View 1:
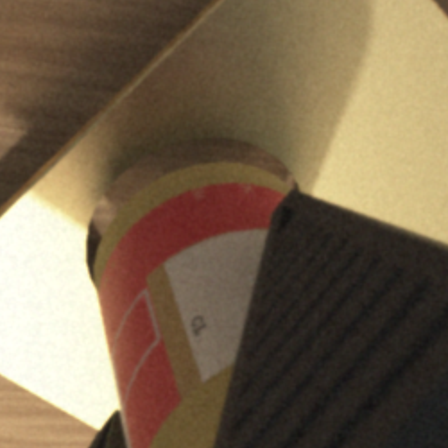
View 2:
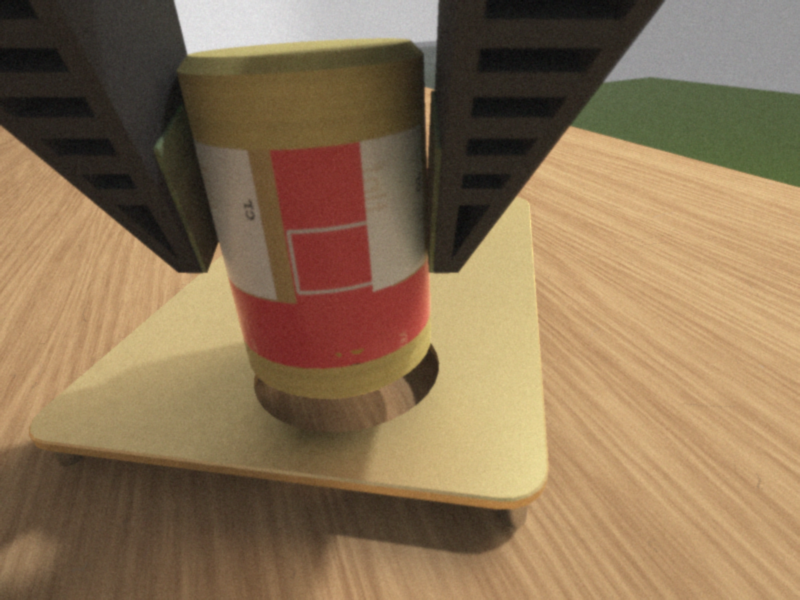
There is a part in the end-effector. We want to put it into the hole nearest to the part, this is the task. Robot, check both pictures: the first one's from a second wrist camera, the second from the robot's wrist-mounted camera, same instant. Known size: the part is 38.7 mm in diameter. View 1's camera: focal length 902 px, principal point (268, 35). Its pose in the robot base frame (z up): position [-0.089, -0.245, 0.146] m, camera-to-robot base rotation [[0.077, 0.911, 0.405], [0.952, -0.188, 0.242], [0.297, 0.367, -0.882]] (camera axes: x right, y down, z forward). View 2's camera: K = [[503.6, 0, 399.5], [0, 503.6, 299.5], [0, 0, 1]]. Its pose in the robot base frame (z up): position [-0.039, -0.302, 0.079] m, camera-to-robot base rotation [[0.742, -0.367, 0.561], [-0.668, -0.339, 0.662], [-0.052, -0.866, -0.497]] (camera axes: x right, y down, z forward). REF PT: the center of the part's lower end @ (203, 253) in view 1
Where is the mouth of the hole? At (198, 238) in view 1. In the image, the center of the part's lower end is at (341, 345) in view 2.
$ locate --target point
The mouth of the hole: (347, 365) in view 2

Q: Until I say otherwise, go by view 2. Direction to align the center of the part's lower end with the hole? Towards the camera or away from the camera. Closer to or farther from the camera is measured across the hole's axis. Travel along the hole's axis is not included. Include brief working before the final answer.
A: View 2: leading end at (341, 345), hole at (347, 365)
View 1: leading end at (203, 253), hole at (198, 238)
Let g be the gap along the axis, d the offset away from view 2's camera, and s the offset to the right in view 2
s ≈ -0.7 mm
In view 2 it looks 4.5 mm out along the axis: 0.8 g + 0.6 d = 4.5
In view 1 it looks -0.3 mm across the axis (right is positive): 0.72 d - 0.69 s = -0.3
Solving: g = 6.4 mm, d = -1.1 mm
Answer: Away
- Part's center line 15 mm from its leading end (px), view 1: (225, 308)
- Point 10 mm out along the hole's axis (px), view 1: (212, 270)
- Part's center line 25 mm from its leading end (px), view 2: (327, 238)
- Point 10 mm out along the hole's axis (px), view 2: (342, 328)
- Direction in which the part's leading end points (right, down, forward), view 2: [0.05, 0.87, 0.50]
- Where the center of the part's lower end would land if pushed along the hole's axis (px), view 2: (344, 368)
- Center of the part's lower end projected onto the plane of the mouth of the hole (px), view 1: (195, 233)
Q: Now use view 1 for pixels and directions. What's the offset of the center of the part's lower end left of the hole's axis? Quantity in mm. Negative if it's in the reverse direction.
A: +0.3
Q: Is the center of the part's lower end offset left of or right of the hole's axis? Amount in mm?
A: 0.3 mm left
